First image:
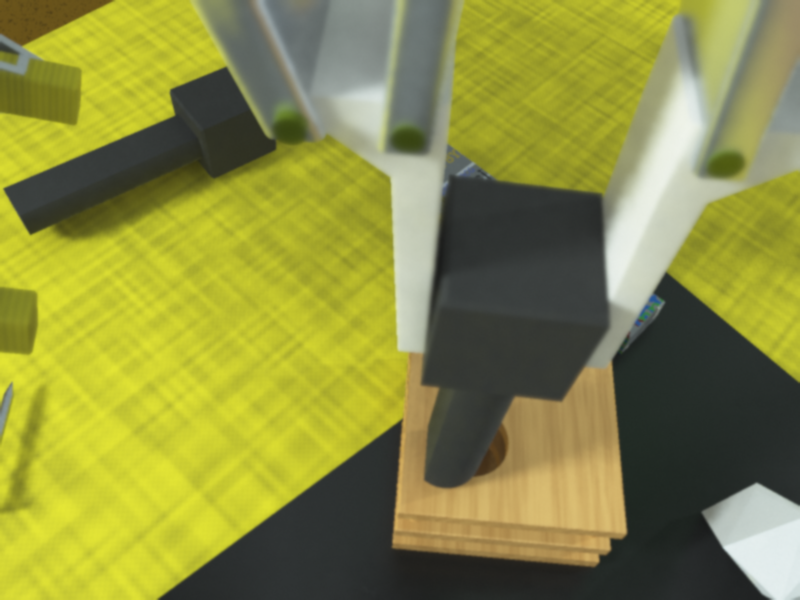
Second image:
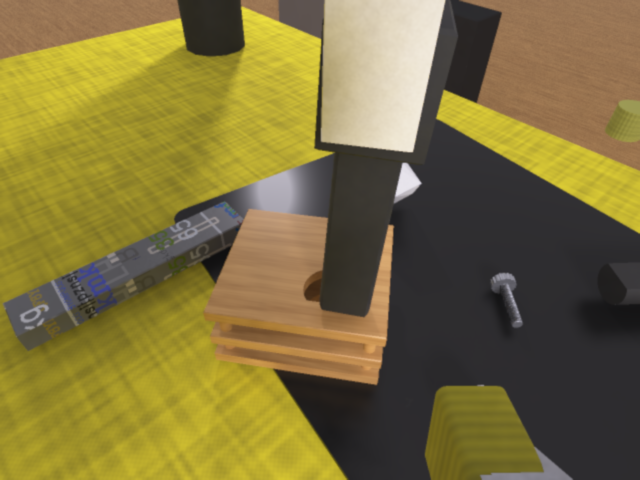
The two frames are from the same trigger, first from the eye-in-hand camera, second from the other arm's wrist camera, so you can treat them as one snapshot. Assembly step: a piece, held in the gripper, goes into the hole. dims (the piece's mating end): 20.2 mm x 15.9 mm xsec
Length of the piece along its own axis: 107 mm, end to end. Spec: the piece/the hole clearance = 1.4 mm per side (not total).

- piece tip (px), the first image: [445, 454]
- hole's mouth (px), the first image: [470, 439]
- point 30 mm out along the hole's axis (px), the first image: [484, 394]
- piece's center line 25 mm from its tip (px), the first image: [457, 422]
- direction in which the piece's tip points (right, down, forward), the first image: [-0.08, 0.51, 0.85]
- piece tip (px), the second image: [344, 302]
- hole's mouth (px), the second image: [331, 289]
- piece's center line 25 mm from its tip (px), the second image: [352, 257]
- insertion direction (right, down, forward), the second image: [-0.01, 0.72, 0.69]
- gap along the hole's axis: 2.5 mm
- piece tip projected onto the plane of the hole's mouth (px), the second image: [344, 306]
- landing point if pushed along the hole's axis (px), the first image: [444, 457]

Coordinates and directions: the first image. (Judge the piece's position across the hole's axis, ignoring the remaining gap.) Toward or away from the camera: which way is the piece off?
Toward the camera

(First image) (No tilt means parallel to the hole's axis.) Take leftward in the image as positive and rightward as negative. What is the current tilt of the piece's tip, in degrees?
2°

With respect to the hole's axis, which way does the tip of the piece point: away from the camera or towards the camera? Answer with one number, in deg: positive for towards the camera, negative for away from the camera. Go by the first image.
-2

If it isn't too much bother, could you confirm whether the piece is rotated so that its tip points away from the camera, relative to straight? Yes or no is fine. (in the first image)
Yes
